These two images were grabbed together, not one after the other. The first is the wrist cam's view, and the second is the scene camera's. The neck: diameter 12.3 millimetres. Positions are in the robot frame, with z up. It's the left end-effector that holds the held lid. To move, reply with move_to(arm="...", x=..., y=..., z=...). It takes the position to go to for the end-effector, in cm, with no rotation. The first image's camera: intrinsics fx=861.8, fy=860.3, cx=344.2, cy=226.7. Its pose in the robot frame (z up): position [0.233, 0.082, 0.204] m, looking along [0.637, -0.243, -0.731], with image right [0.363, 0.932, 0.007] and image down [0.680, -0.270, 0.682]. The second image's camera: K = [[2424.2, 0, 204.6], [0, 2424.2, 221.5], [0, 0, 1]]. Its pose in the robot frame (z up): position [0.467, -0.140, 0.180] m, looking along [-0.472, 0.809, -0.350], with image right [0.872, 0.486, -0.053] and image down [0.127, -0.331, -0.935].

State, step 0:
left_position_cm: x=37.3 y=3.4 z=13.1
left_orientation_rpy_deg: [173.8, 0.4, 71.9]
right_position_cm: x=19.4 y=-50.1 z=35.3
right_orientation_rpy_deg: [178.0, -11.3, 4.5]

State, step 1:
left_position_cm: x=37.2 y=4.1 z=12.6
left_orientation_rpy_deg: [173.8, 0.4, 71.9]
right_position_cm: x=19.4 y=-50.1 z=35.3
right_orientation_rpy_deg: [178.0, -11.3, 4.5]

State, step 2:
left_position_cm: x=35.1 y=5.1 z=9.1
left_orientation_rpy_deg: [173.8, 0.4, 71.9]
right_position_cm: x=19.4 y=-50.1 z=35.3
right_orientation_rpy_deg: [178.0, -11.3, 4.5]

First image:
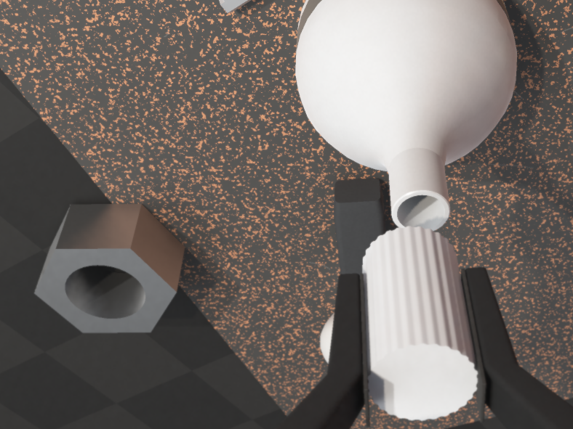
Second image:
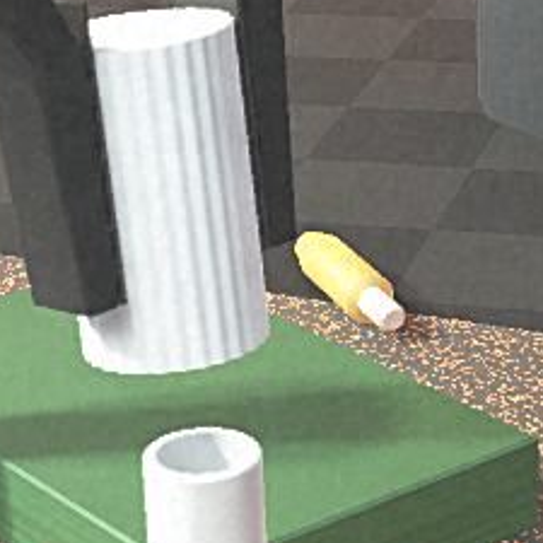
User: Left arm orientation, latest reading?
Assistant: [173.8, 0.4, 71.9]
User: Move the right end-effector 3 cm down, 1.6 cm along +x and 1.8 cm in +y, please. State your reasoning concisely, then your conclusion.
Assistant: Now at x=19.4 y=-50.1 z=35.3
Move by x=1.6 y=1.8 z=-3.0
x: 19.4 + 1.6 = 21.0
y: -50.1 + 1.8 = -48.3
z: 35.3 - 3.0 = 32.3
Final answer: move_to(arm="right", x=21.0, y=-48.3, z=32.3)
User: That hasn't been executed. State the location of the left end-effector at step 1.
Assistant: x=37.2 y=4.1 z=12.6
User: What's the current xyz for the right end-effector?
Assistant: x=19.4 y=-50.1 z=35.3
